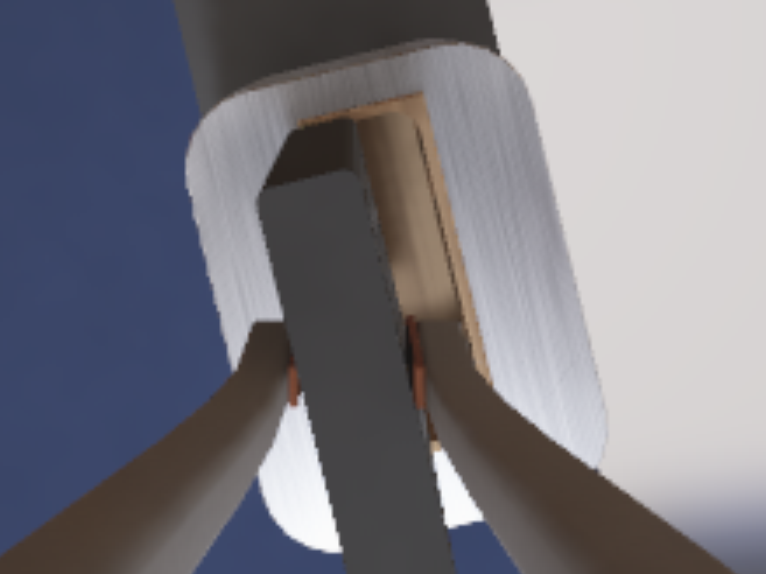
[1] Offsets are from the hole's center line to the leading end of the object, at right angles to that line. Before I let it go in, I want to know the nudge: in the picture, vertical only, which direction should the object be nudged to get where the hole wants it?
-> Down
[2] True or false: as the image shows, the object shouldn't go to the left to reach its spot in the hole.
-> True
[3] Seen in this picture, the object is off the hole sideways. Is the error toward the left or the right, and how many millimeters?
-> Toward the left, 6.8 mm
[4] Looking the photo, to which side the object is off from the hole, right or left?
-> Left
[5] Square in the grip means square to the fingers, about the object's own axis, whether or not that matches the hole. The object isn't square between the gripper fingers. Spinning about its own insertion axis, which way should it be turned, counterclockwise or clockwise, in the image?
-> clockwise
